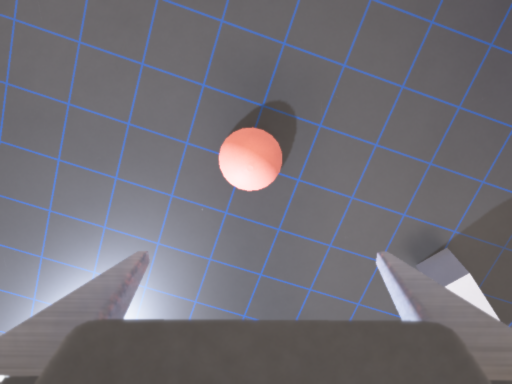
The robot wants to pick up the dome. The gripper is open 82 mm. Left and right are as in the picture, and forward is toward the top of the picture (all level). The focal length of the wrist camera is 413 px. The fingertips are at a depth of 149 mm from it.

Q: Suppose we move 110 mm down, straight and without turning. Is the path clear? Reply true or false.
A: true

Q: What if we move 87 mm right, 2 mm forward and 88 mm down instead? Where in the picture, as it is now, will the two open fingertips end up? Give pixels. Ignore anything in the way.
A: (345, 176) and (494, 176)

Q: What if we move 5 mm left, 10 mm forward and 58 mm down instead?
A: (166, 178) and (336, 179)

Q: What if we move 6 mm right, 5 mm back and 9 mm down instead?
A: (171, 256) and (385, 257)

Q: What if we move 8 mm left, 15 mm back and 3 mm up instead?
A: (129, 295) and (352, 297)
